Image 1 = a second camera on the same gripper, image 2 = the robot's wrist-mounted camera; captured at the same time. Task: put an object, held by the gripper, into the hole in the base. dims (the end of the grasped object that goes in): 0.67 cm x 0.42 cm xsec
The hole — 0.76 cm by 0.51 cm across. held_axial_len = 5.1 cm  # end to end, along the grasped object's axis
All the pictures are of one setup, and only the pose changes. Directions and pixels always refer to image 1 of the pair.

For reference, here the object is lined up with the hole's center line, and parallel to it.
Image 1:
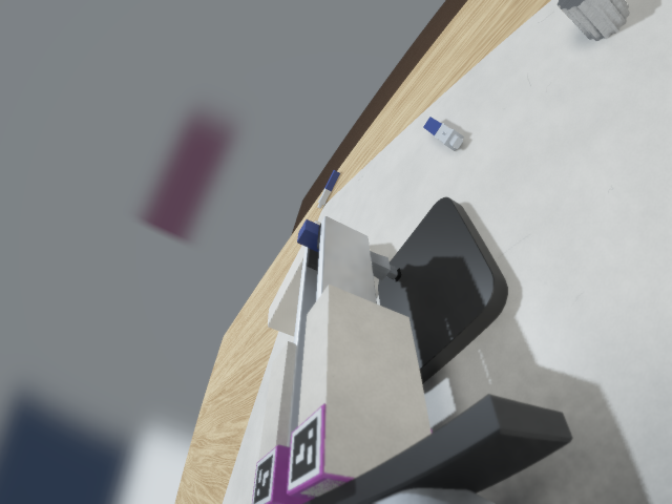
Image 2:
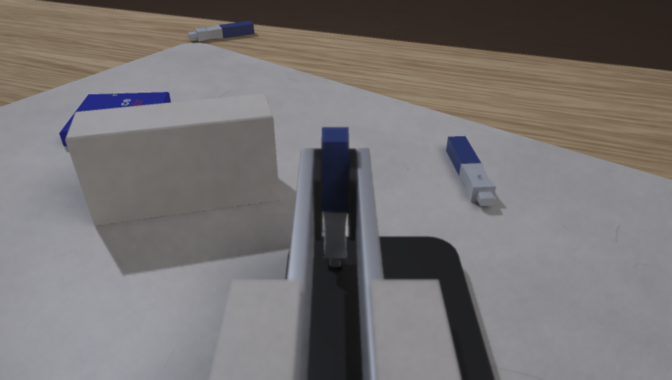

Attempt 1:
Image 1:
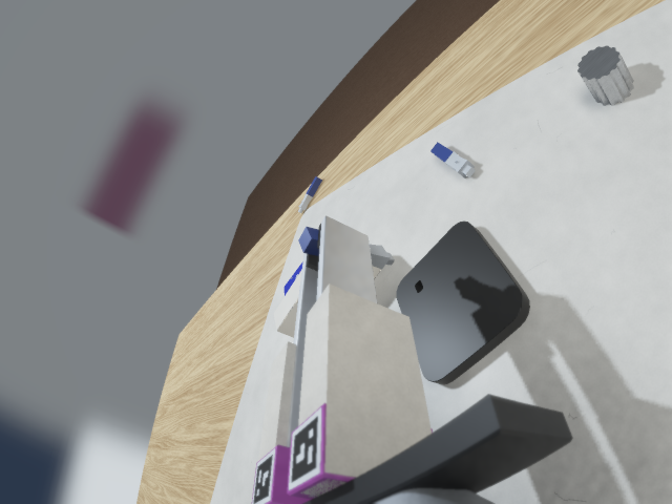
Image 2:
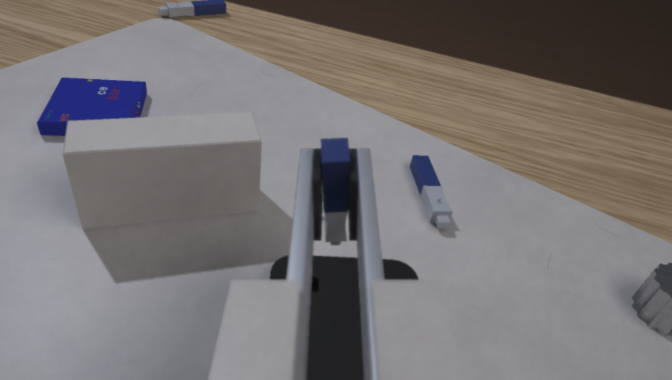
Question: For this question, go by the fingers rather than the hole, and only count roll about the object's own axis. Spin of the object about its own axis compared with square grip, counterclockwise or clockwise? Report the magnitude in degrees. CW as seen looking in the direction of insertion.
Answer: counterclockwise, 3.3 degrees

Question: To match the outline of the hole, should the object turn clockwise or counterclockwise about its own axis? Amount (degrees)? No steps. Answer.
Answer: clockwise, 1.5 degrees

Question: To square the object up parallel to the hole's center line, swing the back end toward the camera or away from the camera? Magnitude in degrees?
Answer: away, 9.4 degrees

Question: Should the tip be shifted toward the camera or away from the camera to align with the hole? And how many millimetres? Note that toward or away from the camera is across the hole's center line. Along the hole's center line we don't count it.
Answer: away, 2 mm
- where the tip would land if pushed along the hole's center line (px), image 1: (425, 279)

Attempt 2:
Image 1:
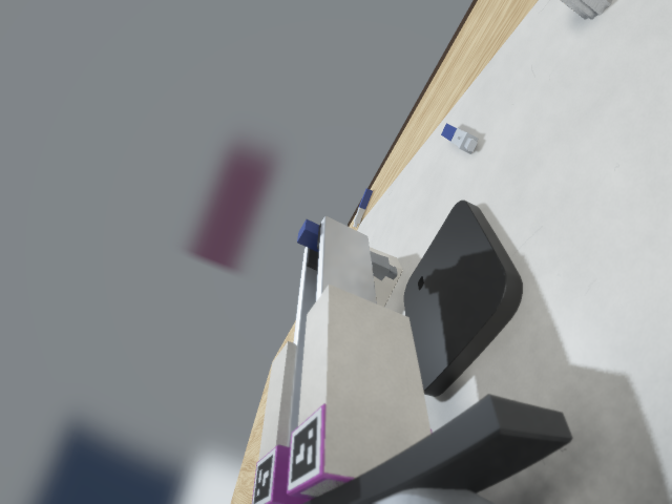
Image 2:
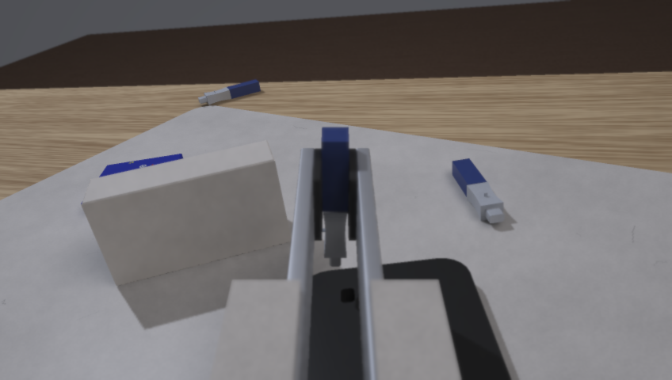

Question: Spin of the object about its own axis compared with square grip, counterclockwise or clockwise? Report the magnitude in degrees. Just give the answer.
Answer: 0.0 degrees

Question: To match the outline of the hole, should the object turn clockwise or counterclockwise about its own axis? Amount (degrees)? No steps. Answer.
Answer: counterclockwise, 1.1 degrees

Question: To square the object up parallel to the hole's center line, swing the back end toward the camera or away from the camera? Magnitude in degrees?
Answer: away, 8.6 degrees

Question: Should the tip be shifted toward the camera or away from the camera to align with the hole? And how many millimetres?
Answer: toward, 5 mm
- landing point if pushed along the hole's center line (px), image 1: (417, 282)

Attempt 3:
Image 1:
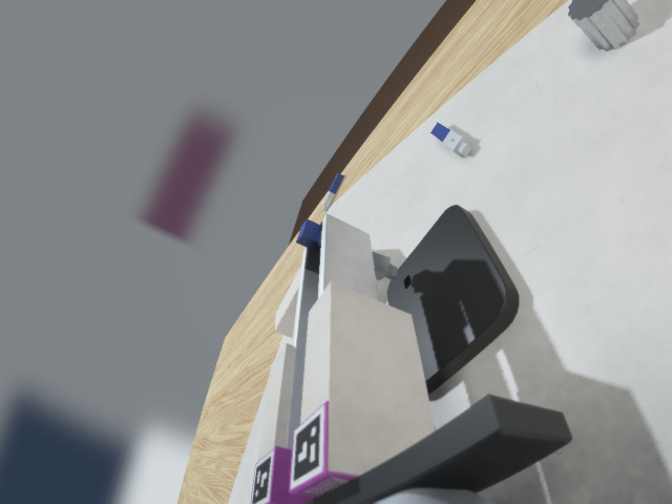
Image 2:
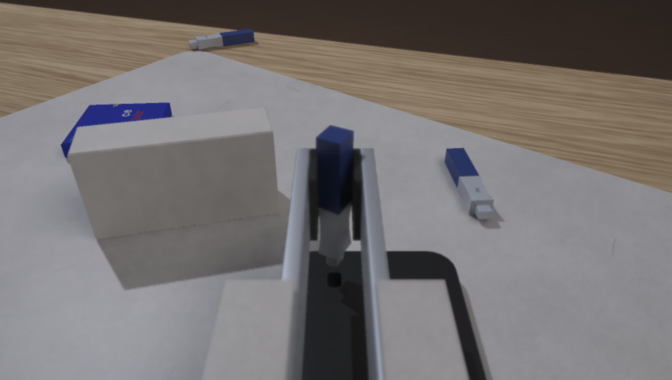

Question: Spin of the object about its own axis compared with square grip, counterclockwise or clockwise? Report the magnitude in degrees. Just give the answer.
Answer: clockwise, 27.9 degrees

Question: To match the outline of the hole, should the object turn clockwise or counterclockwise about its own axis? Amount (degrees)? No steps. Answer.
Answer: counterclockwise, 27.9 degrees

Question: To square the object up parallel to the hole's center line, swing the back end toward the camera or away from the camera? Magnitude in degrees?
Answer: 0.0 degrees

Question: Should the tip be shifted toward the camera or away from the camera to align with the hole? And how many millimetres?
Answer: toward, 1 mm
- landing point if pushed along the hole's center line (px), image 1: (407, 279)

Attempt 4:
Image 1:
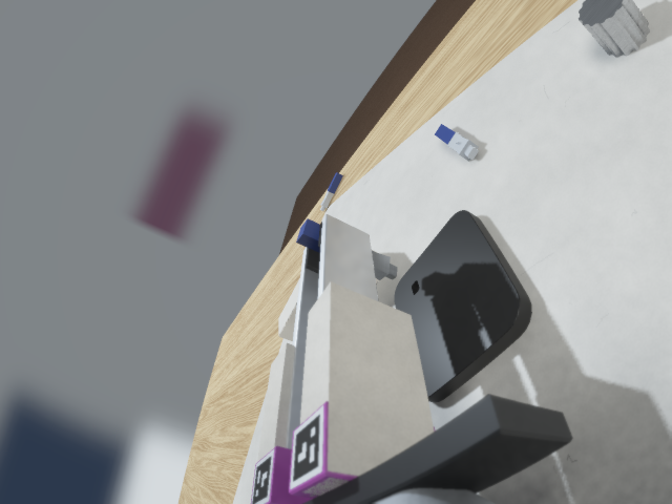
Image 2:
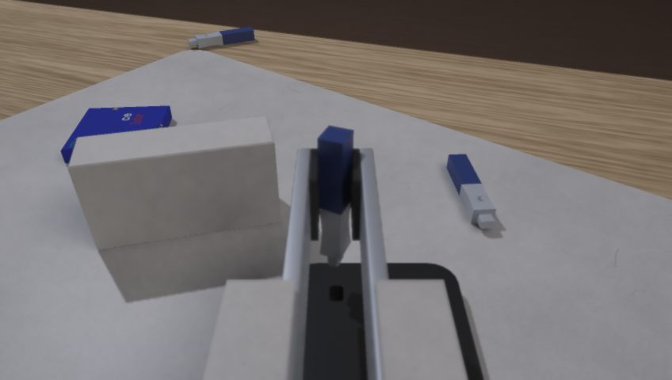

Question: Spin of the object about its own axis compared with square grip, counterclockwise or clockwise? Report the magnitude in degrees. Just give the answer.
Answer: clockwise, 22.0 degrees

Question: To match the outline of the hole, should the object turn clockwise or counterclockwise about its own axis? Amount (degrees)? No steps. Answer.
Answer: counterclockwise, 22.0 degrees

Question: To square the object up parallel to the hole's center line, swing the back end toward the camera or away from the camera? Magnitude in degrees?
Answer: toward, 0.9 degrees

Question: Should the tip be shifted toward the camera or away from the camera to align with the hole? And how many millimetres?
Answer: toward, 4 mm
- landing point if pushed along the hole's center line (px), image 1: (413, 281)
